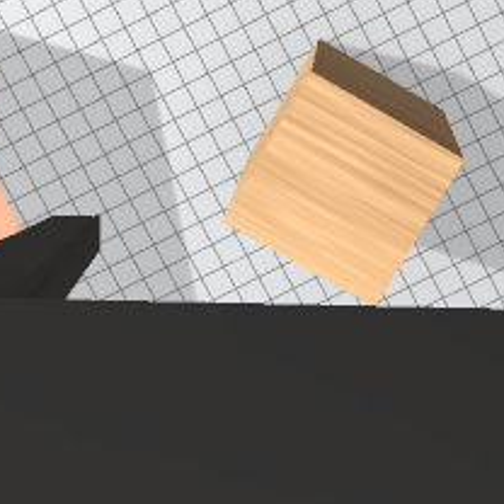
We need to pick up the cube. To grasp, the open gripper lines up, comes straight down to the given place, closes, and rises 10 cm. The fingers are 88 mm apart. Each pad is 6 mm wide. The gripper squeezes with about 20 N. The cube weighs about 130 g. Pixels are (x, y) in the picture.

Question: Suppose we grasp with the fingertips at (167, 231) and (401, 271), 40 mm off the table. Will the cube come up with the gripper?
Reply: No.
